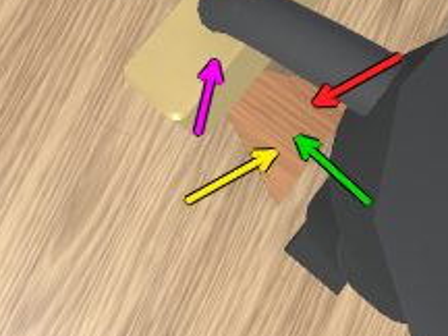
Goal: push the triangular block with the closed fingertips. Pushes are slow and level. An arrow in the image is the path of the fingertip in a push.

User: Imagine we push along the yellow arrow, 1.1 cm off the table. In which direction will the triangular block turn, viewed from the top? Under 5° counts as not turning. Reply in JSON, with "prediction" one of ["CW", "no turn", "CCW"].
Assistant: {"prediction": "CCW"}
